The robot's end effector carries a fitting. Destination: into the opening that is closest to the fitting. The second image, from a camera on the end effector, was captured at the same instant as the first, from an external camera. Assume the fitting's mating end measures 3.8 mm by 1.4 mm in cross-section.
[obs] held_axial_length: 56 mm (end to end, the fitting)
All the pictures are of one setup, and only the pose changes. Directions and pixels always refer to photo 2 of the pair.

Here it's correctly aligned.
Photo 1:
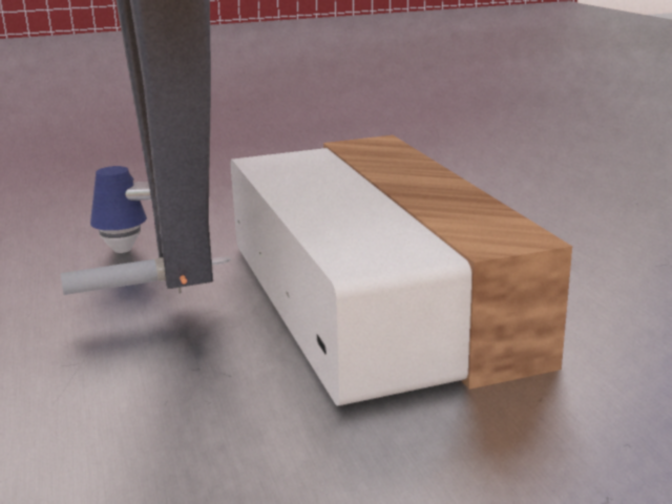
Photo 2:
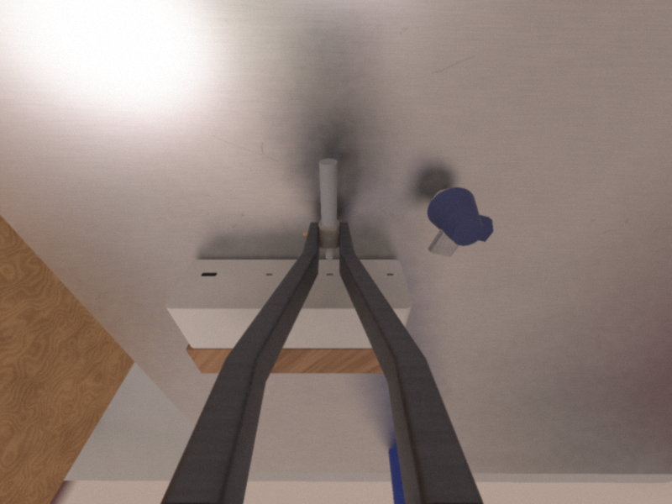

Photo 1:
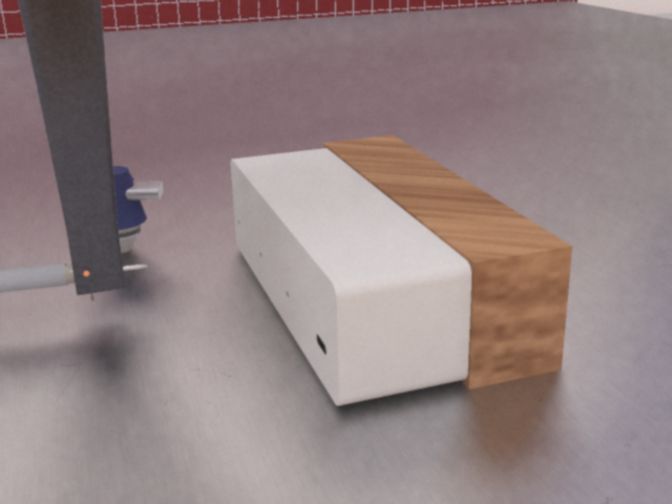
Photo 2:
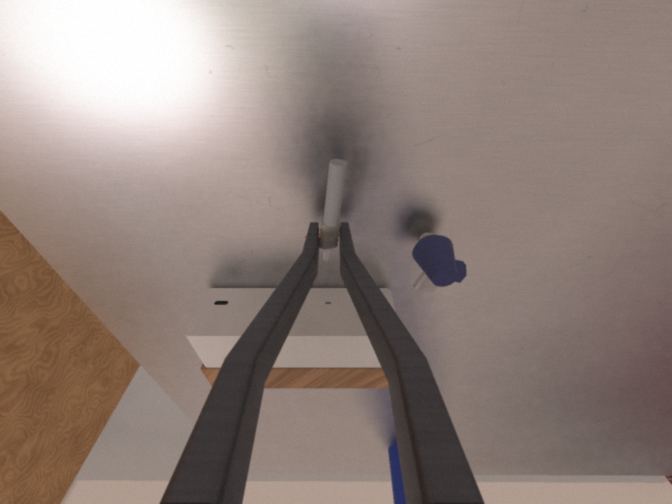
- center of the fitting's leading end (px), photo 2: (326, 260)
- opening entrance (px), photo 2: (328, 302)
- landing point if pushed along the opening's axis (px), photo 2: (327, 305)
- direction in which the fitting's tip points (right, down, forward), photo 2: [-0.11, 0.78, 0.62]
